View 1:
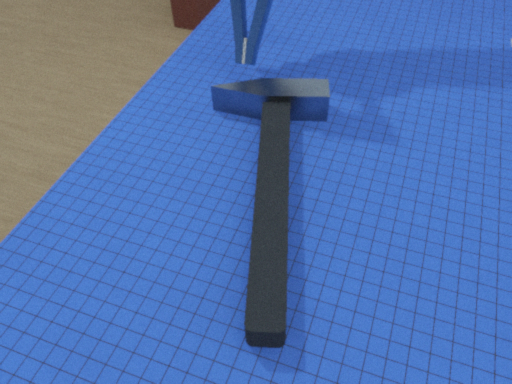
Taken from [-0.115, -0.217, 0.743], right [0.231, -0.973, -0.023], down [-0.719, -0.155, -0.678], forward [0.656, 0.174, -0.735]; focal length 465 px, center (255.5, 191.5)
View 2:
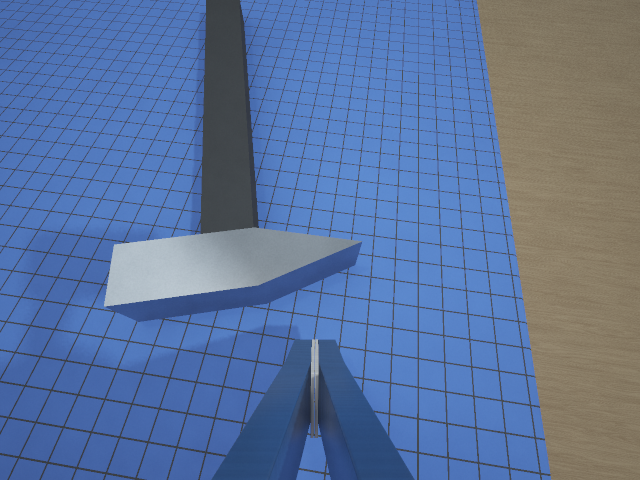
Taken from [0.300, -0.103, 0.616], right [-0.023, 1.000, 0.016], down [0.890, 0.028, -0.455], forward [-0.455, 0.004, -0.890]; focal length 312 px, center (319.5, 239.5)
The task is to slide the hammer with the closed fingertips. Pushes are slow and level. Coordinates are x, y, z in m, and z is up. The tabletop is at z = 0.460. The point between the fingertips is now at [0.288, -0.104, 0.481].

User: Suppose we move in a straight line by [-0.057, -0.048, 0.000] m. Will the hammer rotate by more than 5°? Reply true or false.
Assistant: false

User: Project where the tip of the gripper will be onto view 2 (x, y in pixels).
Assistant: [220, 236]

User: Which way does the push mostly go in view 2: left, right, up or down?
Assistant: up

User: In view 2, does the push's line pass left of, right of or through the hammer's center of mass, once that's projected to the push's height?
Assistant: Through it

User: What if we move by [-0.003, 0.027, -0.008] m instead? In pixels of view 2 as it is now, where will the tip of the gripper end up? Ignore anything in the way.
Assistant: [378, 361]
